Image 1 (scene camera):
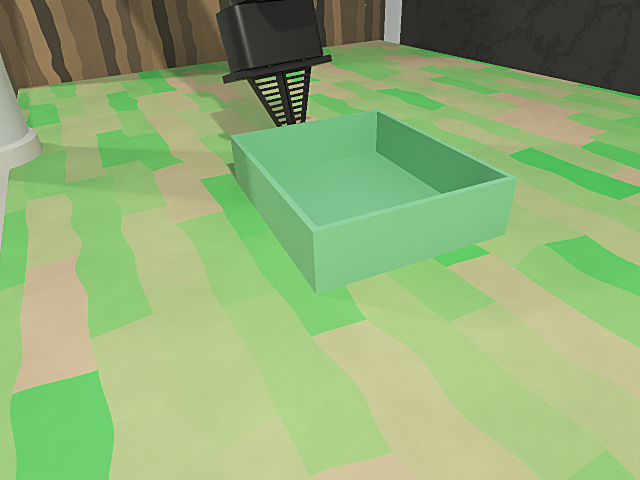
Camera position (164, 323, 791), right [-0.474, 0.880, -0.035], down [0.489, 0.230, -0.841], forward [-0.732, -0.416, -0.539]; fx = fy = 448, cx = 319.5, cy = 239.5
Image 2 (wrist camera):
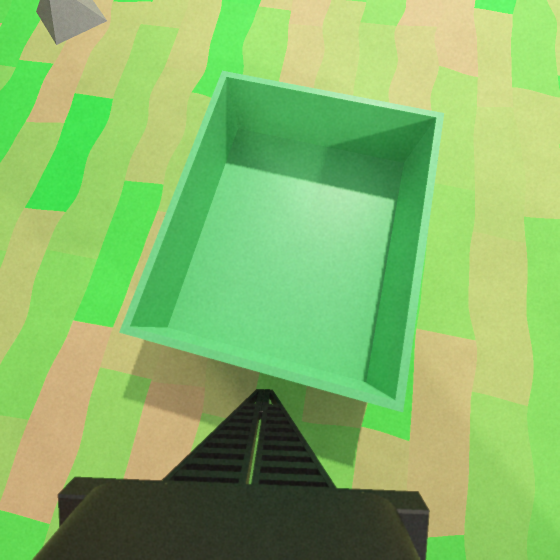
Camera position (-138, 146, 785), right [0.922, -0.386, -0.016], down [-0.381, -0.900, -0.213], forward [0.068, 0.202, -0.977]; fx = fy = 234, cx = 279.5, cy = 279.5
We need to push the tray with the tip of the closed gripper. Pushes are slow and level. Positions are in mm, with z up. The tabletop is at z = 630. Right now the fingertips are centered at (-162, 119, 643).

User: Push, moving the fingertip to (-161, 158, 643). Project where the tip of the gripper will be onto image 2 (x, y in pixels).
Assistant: (241, 326)

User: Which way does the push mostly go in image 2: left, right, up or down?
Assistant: up

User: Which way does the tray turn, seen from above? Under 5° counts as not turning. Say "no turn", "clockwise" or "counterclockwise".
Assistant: clockwise
